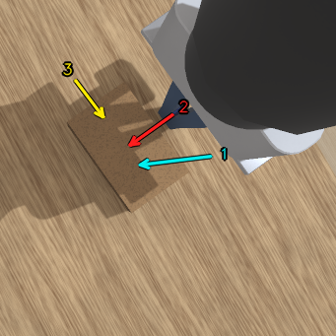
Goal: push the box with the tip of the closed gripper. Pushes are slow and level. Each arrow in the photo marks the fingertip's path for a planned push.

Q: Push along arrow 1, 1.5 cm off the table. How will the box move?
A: It slides, and turns clockwise by about 20° (seen from above).
